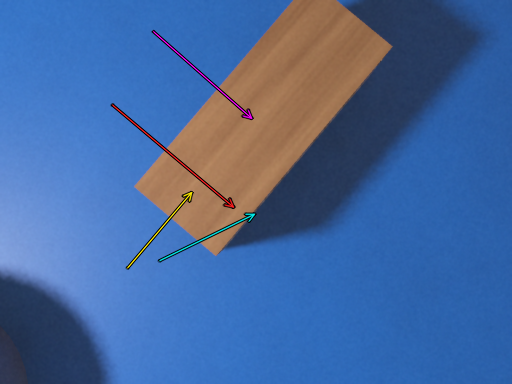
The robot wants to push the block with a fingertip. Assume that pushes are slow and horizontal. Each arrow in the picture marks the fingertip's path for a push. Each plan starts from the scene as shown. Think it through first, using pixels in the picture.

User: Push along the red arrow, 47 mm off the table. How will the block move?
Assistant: Center of mass: (263, 127)
Path: (112, 105) to (233, 207)
Looking along the push, its line passes 39 mm right of the center of mass.
Pushing on the right turns it counterclockwise.
Answer: It slides, and turns counterclockwise by about 40° (seen from above).

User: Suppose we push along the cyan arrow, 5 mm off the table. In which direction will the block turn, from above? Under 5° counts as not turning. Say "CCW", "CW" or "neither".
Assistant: Center of mass: (263, 127)
Path: (159, 260) to (254, 214)
Looking along the push, its line passes 36 mm right of the center of mass.
Pushing on the right turns it counterclockwise.
Answer: CCW
